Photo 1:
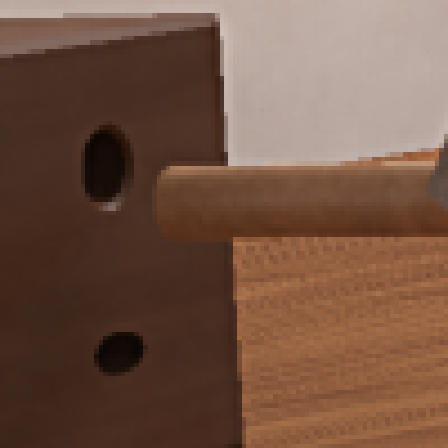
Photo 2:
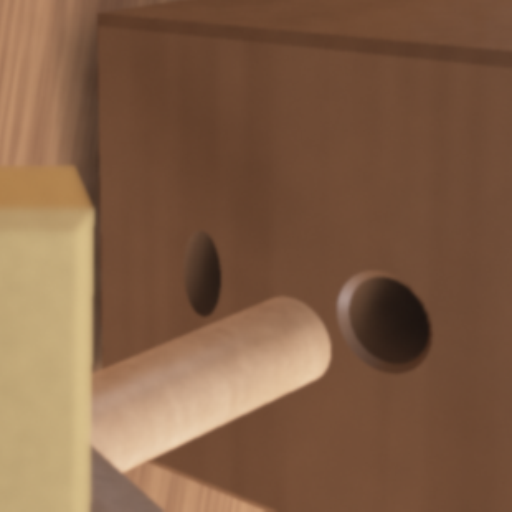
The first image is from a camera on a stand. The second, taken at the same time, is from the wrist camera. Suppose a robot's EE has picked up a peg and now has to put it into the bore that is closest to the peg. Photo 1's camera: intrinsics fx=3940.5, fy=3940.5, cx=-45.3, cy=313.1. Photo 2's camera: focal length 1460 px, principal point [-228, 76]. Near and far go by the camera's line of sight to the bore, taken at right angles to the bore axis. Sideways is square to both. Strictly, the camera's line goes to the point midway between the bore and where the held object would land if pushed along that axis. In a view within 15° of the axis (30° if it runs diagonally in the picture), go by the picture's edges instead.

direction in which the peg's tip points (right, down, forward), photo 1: [-0.80, -0.01, 0.60]
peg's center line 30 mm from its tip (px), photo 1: [381, 200]
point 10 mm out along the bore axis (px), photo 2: [325, 344]
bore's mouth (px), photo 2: [383, 322]
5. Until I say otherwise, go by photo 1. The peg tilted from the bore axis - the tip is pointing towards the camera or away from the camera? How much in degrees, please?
towards, 2°
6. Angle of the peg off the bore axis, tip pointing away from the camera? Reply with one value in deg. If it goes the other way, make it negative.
-2
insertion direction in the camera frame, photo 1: [-0.78, -0.03, 0.63]
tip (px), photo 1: [174, 202]
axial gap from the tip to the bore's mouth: 9 mm
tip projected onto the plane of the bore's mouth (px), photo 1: [114, 202]
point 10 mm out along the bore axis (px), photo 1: [172, 167]
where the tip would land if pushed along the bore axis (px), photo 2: [345, 319]
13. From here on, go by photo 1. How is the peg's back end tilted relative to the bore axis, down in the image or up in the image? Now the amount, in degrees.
up, 1°
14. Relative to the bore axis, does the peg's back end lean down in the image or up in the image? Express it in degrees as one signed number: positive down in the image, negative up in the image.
-1
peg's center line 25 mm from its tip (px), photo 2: [130, 411]
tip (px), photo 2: [291, 339]
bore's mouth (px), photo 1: [108, 167]
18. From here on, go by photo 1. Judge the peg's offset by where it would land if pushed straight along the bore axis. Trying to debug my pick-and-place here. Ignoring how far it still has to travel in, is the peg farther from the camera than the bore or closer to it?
Farther
